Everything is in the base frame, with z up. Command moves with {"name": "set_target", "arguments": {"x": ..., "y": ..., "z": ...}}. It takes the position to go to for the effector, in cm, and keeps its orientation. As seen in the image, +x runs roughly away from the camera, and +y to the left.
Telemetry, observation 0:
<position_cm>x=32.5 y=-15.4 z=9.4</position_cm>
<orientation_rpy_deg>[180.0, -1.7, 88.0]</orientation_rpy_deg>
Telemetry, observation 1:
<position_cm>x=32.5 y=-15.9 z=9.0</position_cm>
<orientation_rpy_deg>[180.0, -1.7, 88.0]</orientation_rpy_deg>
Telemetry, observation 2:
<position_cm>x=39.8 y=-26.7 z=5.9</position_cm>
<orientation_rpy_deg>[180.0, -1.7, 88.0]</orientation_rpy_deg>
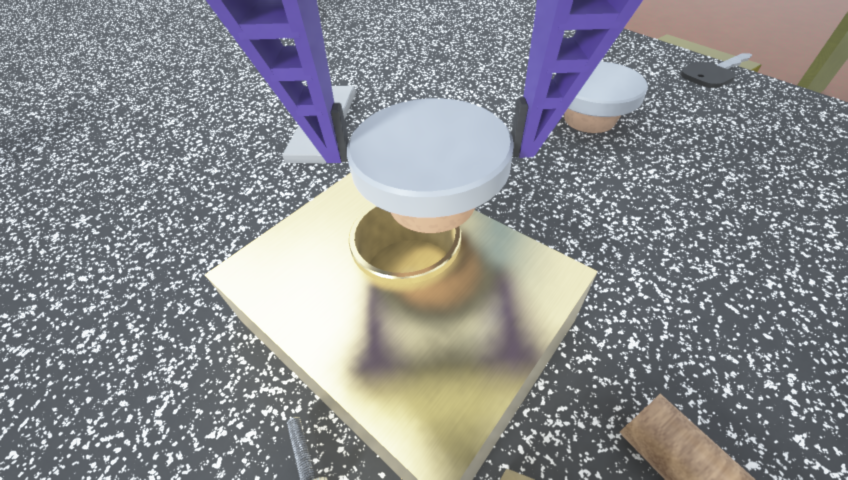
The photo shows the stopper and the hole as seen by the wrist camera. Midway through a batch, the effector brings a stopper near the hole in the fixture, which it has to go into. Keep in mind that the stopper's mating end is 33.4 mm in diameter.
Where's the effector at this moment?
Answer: x=39.8 y=-26.7 z=5.9

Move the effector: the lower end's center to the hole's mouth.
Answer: {"name": "set_target", "arguments": {"x": 39.3, "y": -25.7, "z": 5.1}}

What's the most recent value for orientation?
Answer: [180.0, -1.7, 88.0]

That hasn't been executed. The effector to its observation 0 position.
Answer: {"name": "set_target", "arguments": {"x": 32.5, "y": -15.4, "z": 9.4}}
